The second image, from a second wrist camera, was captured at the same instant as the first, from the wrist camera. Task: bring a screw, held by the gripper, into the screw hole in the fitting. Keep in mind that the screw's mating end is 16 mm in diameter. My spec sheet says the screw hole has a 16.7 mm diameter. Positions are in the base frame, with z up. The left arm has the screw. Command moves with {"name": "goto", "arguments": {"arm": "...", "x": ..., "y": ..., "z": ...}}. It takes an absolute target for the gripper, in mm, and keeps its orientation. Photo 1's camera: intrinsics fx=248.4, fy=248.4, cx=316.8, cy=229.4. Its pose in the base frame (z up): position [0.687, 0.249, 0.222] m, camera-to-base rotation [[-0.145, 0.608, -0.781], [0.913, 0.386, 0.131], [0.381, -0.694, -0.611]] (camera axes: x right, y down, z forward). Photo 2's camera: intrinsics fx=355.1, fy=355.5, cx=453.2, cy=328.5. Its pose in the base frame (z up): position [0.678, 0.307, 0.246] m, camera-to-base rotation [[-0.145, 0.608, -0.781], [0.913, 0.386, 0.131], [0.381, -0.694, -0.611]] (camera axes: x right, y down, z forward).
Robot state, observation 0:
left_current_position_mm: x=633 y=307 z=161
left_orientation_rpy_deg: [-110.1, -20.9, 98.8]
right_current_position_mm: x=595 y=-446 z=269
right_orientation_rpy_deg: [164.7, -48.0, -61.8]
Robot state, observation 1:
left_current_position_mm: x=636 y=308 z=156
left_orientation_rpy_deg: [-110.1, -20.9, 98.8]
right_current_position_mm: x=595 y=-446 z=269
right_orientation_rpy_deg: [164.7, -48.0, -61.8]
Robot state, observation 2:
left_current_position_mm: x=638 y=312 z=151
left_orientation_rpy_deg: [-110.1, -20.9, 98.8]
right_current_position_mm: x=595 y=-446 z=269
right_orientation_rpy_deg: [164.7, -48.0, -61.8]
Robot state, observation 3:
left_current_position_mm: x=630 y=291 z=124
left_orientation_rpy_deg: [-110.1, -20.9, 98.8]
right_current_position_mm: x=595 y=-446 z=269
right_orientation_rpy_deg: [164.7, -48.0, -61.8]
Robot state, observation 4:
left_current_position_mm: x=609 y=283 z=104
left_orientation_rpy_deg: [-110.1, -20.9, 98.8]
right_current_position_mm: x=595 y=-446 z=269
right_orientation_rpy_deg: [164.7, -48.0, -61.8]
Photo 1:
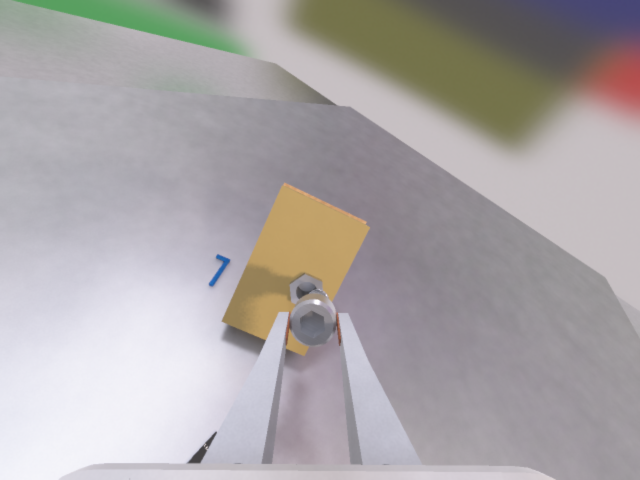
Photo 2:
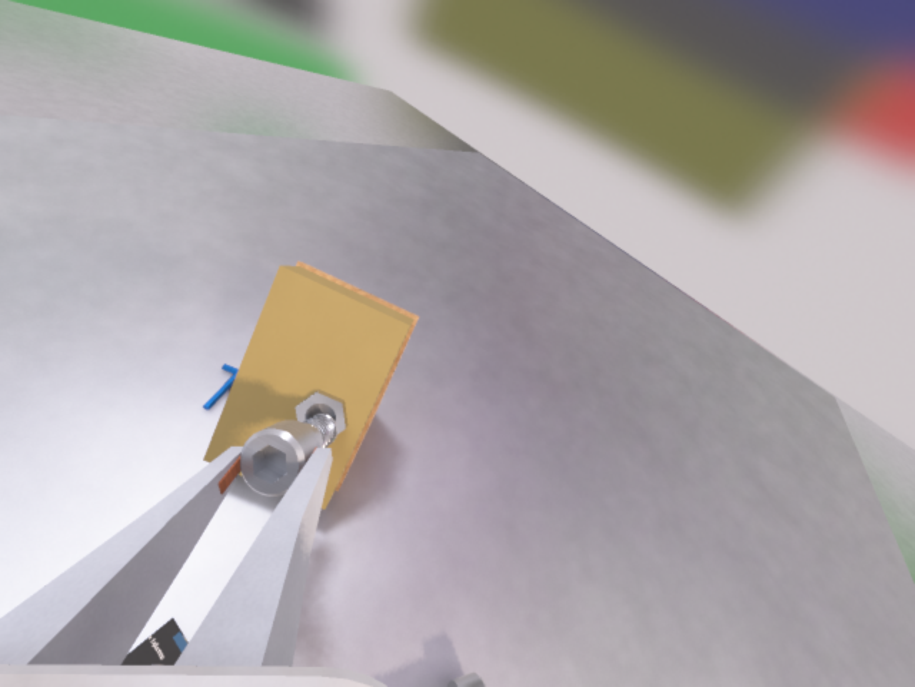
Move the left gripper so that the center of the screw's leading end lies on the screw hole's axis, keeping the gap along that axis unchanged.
{"name": "goto", "arguments": {"arm": "left", "x": 612, "y": 277, "z": 99}}
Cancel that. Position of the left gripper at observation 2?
x=638 y=312 z=151
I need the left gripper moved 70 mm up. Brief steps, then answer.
Now at x=609 y=283 z=104
Move by x=0 y=0 z=70
x: 609 + 0 = 609
y: 283 + 0 = 283
z: 104 + 70 = 174
Final answer: {"name": "goto", "arguments": {"arm": "left", "x": 609, "y": 283, "z": 174}}
